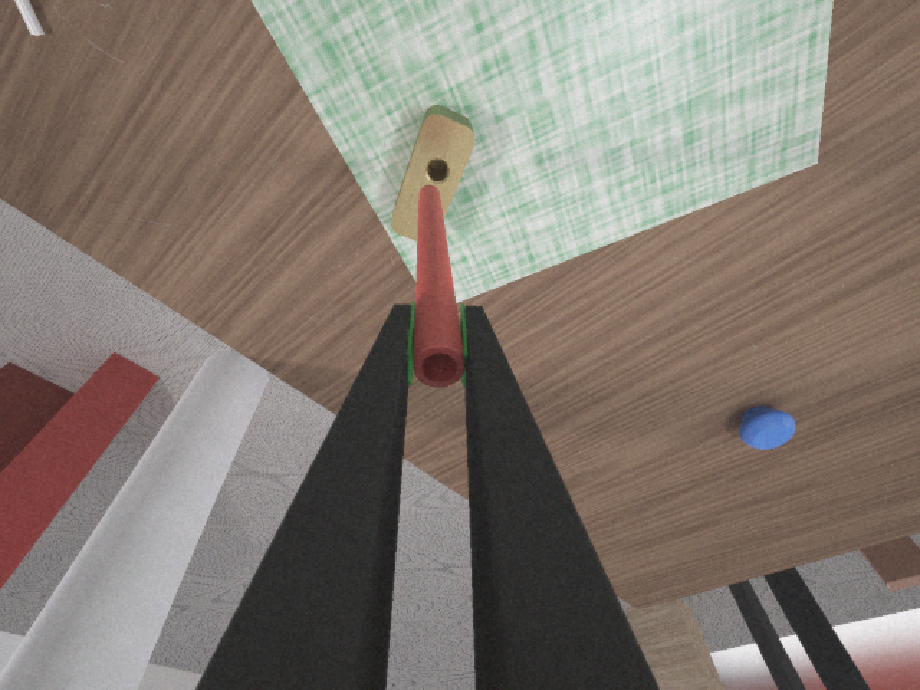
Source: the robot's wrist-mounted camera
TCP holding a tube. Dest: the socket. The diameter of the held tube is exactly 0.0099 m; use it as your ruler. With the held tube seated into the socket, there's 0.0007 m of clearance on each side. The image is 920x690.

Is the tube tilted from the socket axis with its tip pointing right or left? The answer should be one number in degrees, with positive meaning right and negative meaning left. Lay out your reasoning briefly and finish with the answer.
Tip at (429, 196)
50 mm back along its center line: (431, 228)
If it were straight, that would be at (425, 244)
The difference has a component of 4.7 px right
At about 2.74 px/mm, that's 4.7 / 2.74 = 1.7 mm
Its tail end leans asin(1.7 / 50) = 2° that way, so its tip points left
Answer: -2
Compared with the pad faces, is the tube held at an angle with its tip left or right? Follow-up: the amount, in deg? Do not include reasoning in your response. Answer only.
Left, 2 degrees
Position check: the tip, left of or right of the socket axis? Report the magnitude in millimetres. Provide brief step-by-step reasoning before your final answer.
Tip at (429, 196), socket at (437, 171)
Gap along the axis ≈ 43.1 mm
Pushed straight in, it lands at (431, 167)
Its miss has a component of 6.1 px left
Scale that way ≈ 1.85 px/mm
Offset = 6.1 / 1.85 = 3.3 mm
Answer: Left, 3.3 mm
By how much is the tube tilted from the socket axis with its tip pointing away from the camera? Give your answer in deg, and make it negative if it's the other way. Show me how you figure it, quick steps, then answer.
If it were straight, the tube would be seen about 20° from end-on
It's seen about 13° from end-on
Its tail end leans 20 - 13 = 7° toward the camera, so its tip points away from the camera
Answer: 7
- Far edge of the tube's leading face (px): (429, 207)
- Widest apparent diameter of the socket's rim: 21 px
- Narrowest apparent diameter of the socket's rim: 20 px
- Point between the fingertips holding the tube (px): (438, 317)
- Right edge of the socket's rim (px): (447, 172)
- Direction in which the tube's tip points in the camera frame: [-0.06, -0.54, 0.84]
